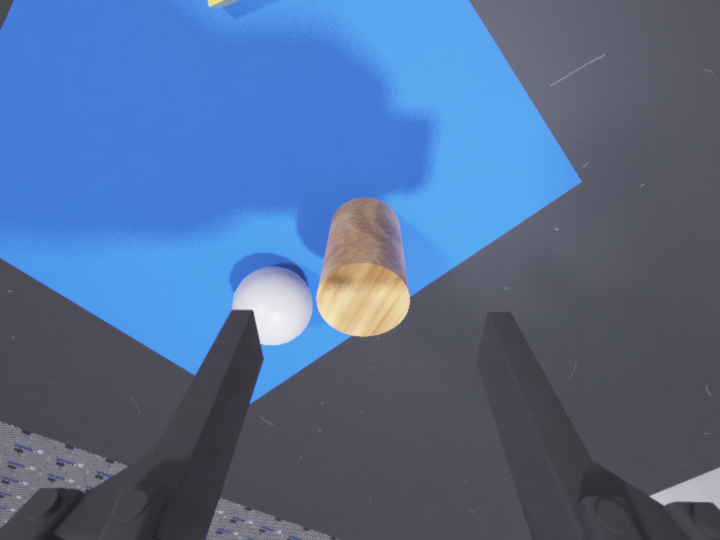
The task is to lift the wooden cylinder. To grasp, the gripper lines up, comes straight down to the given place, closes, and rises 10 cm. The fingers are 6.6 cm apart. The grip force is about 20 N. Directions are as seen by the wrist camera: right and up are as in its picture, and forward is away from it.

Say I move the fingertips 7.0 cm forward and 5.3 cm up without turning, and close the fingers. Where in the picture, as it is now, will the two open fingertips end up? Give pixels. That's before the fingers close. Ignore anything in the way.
(297, 201) and (434, 201)

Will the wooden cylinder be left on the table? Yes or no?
Yes
